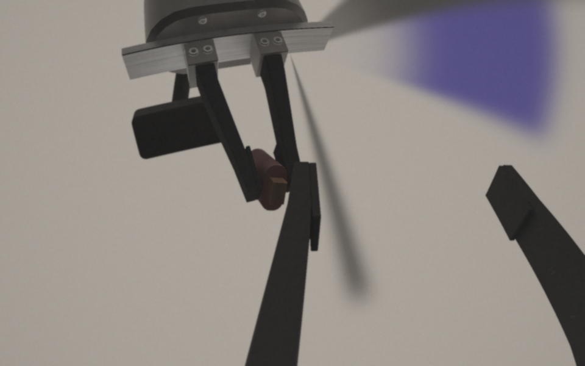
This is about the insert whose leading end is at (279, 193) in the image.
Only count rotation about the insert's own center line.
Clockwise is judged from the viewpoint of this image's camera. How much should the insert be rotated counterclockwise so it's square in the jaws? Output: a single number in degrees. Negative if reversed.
16

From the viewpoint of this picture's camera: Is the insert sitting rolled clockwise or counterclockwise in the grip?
Clockwise

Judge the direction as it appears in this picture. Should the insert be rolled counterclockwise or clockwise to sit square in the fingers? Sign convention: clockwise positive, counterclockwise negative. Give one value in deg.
-16

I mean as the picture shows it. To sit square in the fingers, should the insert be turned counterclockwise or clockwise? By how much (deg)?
16° counterclockwise
